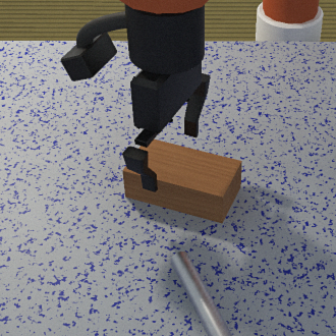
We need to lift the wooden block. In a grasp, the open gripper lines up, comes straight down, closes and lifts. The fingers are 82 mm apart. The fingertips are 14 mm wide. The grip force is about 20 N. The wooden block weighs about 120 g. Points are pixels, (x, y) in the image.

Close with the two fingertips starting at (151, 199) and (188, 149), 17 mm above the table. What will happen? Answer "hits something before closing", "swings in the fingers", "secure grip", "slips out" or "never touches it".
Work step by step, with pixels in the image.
Way in: clear.
The fingers overlap it by 18 mm from their tips.
Width at the pads: 54 mm
Once gripped, the pads press on it head-on.
Weight: about 120 g
Center of mass: (183, 179), 16 mm horizontally from the middle of where it's gripped
The pads can hold that.
Answer: secure grip
